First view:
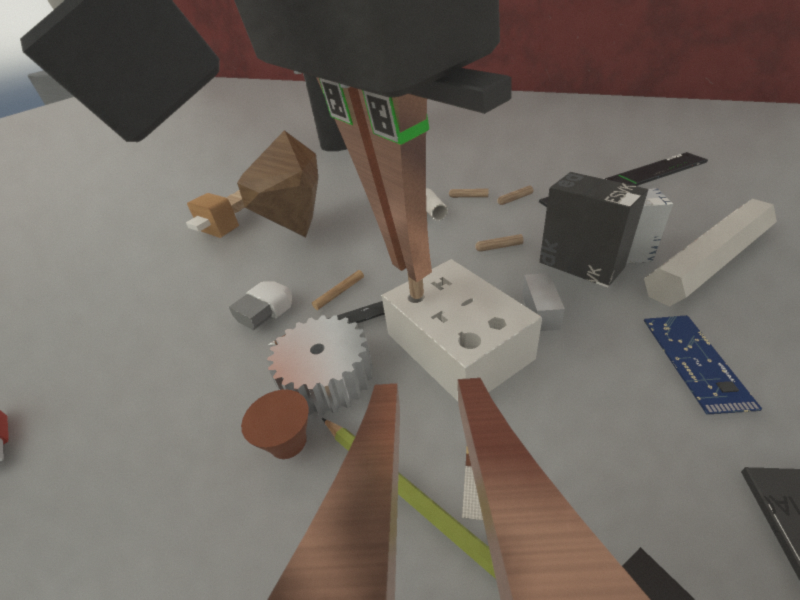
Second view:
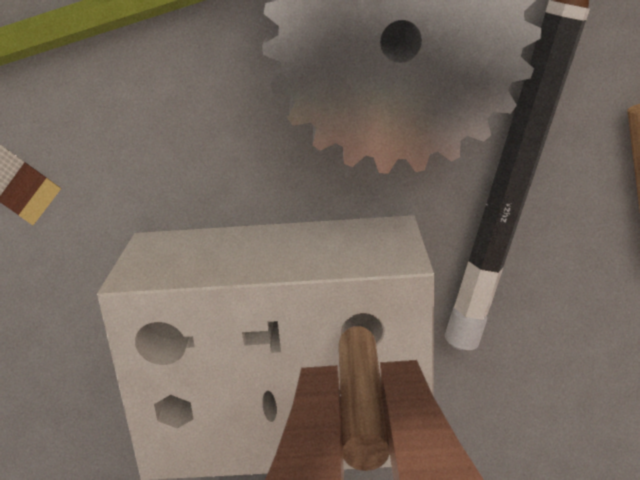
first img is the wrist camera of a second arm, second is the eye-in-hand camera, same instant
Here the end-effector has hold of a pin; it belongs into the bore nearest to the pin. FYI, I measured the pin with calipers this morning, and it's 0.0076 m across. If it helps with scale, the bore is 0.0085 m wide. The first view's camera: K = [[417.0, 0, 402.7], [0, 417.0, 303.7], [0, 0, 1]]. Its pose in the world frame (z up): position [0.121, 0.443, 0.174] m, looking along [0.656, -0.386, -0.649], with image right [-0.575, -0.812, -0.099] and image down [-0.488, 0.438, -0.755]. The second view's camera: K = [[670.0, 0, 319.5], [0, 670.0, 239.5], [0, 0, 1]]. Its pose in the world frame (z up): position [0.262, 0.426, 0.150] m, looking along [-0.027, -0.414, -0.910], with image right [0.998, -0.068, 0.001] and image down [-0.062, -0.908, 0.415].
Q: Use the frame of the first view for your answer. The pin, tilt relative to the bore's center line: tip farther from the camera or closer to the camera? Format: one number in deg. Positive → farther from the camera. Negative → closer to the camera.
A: 0

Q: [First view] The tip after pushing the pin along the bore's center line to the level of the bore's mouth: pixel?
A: (417, 298)

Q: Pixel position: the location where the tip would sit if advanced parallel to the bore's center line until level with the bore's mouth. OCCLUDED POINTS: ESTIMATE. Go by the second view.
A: (356, 332)

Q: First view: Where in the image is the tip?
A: (417, 297)

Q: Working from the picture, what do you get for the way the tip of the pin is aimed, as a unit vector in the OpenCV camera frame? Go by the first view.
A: [0.10, 0.75, 0.65]

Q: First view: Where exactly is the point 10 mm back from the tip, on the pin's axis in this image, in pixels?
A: (415, 282)

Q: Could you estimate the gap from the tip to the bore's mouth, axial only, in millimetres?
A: 1.1

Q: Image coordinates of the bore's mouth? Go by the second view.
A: (362, 331)

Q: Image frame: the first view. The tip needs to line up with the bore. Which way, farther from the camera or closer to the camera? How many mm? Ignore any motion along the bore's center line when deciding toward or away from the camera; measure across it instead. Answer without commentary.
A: 1.1 mm farther

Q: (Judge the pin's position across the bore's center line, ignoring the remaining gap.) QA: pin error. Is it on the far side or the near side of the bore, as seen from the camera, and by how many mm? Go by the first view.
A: Near side, 1.1 mm

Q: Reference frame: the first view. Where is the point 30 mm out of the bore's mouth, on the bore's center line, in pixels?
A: (411, 250)

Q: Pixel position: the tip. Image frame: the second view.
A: (356, 335)

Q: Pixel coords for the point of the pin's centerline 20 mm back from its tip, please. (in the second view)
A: (361, 395)

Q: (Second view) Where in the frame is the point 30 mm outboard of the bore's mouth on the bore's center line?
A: (373, 428)

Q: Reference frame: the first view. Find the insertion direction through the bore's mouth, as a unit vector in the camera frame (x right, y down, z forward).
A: [0.10, 0.75, 0.65]

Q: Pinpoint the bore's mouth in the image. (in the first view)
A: (415, 297)

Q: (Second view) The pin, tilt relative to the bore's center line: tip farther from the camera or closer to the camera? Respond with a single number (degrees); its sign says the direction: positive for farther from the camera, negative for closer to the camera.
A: 0
